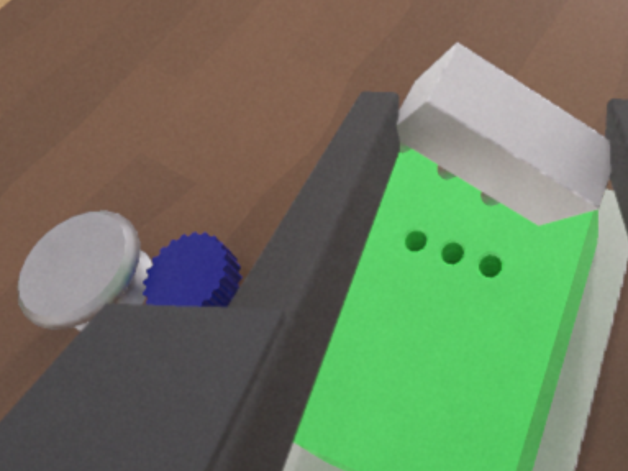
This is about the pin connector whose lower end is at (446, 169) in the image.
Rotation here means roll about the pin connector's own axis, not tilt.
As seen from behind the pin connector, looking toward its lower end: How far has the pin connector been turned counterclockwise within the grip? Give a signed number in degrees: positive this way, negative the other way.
-23.1
